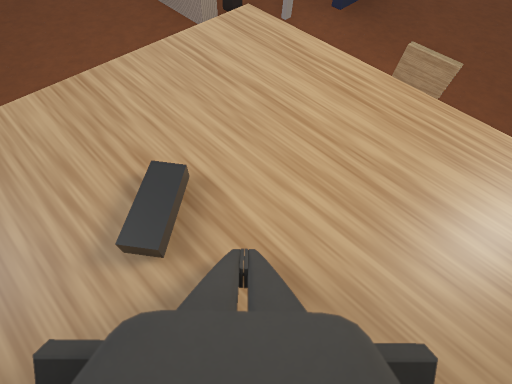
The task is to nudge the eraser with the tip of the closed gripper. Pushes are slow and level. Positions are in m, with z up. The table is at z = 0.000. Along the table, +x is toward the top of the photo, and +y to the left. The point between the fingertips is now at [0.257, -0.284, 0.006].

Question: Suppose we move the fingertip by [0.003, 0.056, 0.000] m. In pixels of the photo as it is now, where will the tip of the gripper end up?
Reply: [141, 249]

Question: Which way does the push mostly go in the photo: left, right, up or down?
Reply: left

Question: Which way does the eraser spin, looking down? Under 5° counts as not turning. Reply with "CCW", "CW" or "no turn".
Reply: CW
